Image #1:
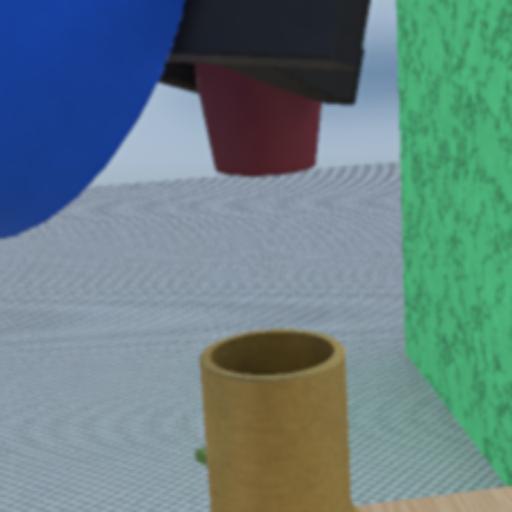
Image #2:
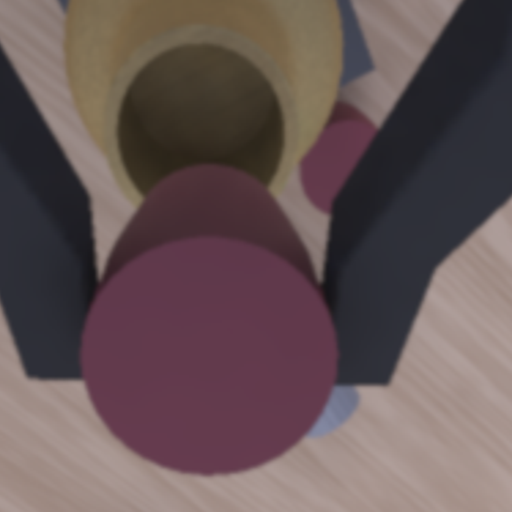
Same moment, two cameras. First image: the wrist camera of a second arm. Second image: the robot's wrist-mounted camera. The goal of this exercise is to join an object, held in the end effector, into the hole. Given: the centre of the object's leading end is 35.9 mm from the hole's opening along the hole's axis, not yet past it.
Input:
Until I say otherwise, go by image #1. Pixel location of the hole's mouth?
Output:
[272, 352]
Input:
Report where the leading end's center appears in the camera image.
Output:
[265, 166]
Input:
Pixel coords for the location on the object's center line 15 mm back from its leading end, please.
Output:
[261, 86]
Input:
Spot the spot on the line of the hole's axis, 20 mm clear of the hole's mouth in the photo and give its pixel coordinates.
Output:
[266, 252]
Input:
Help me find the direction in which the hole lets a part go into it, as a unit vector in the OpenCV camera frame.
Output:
[0.05, 0.97, 0.25]
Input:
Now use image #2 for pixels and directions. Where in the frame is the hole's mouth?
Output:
[201, 137]
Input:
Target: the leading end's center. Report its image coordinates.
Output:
[210, 248]
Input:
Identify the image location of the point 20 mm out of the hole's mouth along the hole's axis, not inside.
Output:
[199, 182]
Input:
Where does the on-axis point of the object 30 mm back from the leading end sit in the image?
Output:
[209, 362]
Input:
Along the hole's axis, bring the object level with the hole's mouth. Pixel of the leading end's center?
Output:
[210, 156]
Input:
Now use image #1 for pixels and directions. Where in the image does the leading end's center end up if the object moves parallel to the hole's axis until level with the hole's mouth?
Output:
[275, 346]
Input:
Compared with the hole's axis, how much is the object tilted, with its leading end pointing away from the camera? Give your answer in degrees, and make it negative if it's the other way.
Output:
0
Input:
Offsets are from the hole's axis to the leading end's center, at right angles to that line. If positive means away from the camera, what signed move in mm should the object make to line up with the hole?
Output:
-2.9 mm
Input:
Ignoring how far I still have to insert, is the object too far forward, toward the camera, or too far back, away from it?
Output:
It's too far back.
